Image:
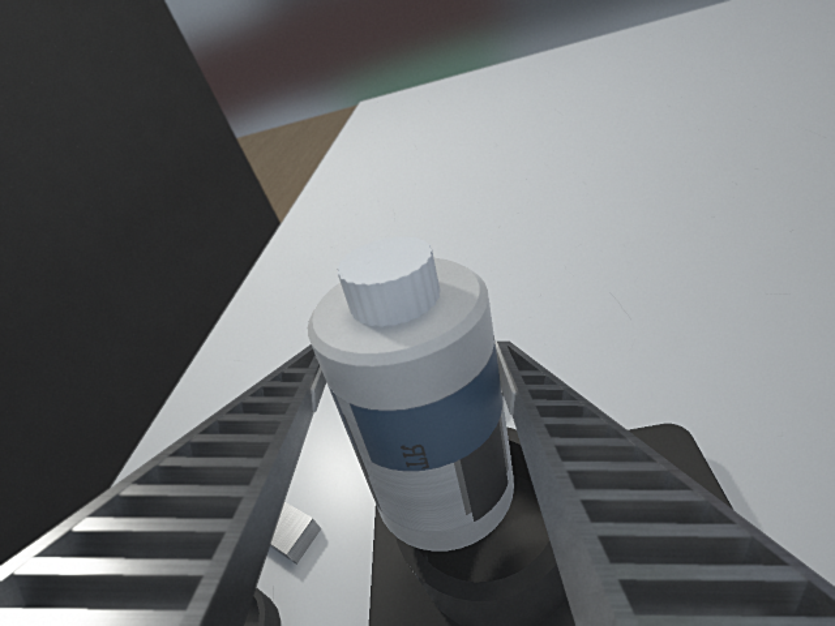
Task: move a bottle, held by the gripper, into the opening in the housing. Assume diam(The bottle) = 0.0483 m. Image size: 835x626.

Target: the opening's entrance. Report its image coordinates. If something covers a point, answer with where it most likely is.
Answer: (479,500)
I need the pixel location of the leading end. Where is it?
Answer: (444,487)
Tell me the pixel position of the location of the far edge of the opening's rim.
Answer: (453,443)
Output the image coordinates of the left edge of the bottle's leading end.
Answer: (385,509)
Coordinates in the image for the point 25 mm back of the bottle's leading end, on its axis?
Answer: (432,439)
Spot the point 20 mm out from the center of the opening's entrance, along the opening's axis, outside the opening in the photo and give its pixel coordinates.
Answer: (467,470)
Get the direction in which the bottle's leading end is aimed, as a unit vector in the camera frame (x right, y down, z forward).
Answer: [0.20, 0.82, 0.54]
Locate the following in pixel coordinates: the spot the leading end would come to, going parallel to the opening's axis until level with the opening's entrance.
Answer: (451,502)
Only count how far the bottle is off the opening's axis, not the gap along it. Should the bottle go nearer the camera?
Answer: Yes
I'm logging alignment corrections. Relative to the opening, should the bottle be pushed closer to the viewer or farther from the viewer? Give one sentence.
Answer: It should be pushed closer to the viewer.
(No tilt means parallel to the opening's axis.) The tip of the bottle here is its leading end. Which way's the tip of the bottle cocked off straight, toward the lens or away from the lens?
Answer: Toward
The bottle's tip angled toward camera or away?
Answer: toward
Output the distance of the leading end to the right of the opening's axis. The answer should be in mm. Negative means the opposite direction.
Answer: -9.6
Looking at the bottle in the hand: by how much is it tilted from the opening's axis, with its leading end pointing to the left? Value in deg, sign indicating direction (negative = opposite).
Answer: 6
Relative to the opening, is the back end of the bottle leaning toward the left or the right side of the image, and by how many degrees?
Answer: Toward the right side, 6 degrees
